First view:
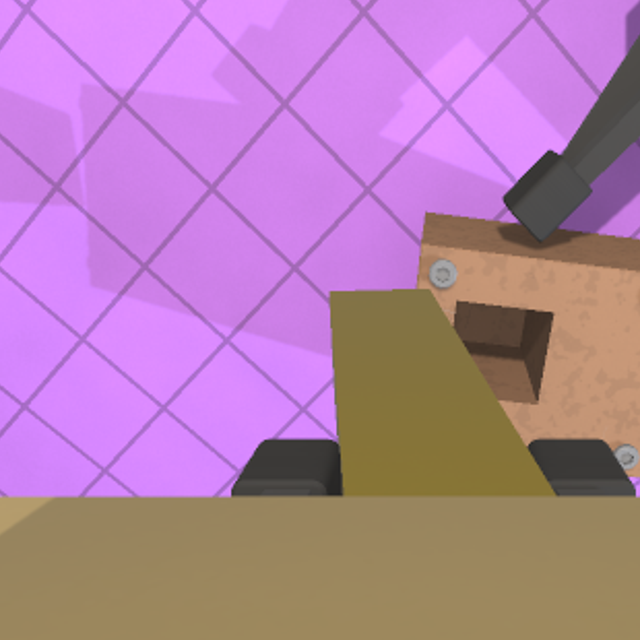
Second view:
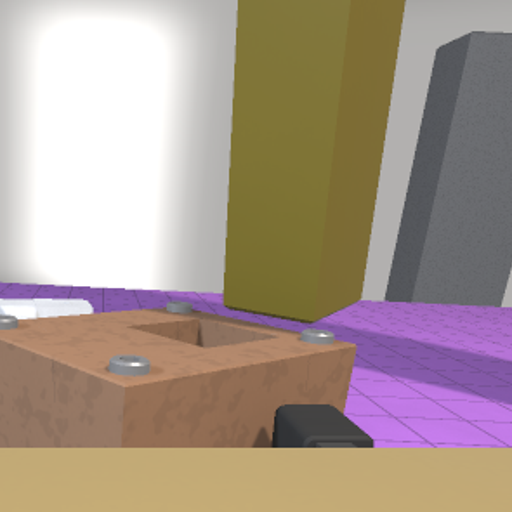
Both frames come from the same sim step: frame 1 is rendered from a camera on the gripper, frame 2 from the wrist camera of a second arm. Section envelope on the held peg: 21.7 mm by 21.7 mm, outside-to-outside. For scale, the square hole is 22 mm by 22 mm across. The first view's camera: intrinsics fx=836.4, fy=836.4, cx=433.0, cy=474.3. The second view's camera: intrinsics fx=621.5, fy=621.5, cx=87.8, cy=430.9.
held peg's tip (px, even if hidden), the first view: [380, 337]
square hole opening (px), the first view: [498, 354]
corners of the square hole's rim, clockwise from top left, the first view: [456, 300], [554, 312], [537, 404], [444, 393]
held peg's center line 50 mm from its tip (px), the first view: [401, 414]
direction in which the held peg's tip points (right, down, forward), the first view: [-0.13, -0.40, 0.91]
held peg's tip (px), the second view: [291, 306]
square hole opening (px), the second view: [202, 331]
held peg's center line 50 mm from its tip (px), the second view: [317, 45]
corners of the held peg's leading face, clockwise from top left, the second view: [228, 309], [275, 291], [354, 303], [310, 324]
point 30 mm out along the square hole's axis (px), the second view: [220, 171]
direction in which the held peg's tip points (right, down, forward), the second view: [0.05, 0.90, 0.44]
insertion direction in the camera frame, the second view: [-0.05, 0.94, 0.35]
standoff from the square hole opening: 4 mm
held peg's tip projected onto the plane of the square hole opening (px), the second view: [288, 323]
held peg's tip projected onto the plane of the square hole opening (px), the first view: [381, 333]

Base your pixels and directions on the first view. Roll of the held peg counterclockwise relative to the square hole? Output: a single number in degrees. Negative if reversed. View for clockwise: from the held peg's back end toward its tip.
7

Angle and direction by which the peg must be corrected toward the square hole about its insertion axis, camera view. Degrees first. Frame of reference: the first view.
7° clockwise

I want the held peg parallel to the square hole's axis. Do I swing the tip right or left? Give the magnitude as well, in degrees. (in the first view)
right, 8°

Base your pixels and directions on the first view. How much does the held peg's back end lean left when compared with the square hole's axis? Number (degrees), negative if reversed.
-8

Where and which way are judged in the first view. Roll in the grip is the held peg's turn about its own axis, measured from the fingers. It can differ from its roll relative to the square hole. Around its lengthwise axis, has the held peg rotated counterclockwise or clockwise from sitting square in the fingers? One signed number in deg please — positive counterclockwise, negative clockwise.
0

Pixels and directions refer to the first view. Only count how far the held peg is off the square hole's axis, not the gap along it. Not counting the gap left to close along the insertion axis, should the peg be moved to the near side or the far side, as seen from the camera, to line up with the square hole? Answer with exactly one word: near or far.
far

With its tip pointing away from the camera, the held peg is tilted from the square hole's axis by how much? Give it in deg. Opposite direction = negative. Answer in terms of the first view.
1

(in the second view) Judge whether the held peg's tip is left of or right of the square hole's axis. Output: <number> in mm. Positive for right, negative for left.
18

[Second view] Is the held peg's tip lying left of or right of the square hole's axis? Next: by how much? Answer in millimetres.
right, 18 mm
